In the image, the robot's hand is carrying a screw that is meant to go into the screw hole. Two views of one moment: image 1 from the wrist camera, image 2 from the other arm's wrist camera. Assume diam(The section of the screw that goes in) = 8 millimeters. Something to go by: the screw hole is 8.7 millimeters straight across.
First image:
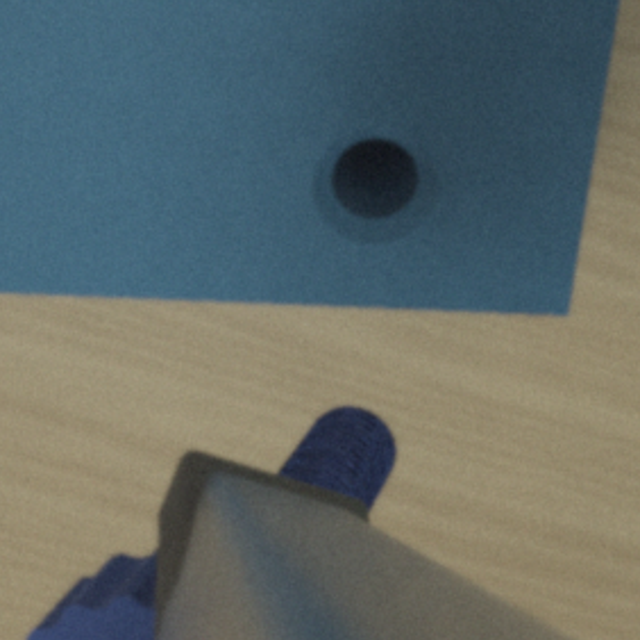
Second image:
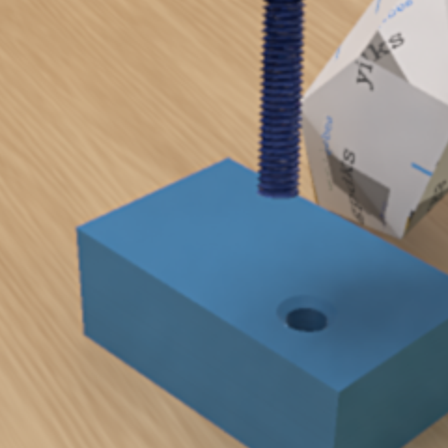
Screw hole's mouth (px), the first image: [374, 187]
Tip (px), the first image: [352, 447]
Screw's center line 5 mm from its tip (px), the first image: [338, 470]
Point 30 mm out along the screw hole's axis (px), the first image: [367, 342]
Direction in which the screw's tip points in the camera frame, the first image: [0.35, -0.37, 0.86]
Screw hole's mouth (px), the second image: [307, 313]
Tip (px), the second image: [278, 194]
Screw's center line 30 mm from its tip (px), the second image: [283, 23]
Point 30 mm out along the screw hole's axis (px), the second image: [316, 183]
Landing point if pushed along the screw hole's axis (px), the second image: [271, 331]
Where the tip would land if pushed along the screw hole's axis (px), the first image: [362, 272]
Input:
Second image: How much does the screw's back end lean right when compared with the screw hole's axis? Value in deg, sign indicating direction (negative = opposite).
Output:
-1
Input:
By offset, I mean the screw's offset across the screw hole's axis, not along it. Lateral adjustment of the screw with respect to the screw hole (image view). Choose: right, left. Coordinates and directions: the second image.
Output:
Right
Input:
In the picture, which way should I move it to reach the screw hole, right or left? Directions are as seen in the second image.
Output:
right
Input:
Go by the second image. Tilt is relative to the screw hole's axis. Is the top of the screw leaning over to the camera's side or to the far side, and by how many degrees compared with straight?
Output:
To the far side, 18 degrees.
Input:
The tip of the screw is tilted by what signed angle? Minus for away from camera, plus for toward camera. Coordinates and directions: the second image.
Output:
+18°
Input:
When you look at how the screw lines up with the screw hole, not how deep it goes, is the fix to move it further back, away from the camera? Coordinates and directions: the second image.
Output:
Yes
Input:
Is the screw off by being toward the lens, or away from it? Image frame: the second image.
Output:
Toward the lens, 6.7 mm.
